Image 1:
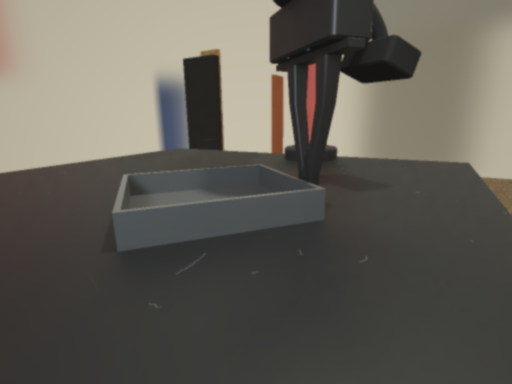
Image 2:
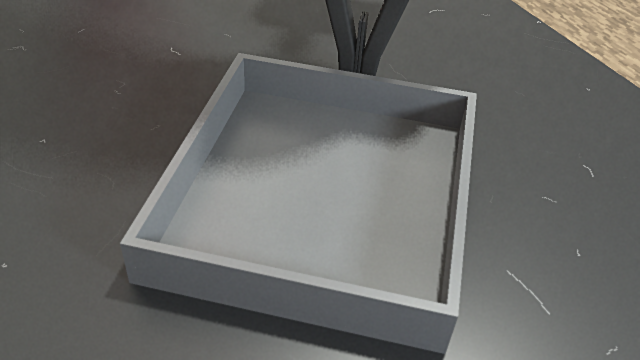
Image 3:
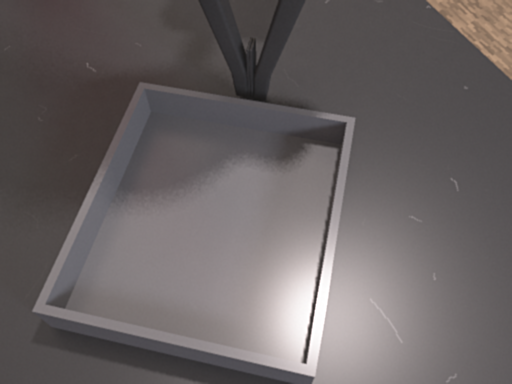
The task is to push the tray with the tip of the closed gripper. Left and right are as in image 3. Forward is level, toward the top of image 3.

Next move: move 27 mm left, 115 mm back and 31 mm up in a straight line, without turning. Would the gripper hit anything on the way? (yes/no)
yes
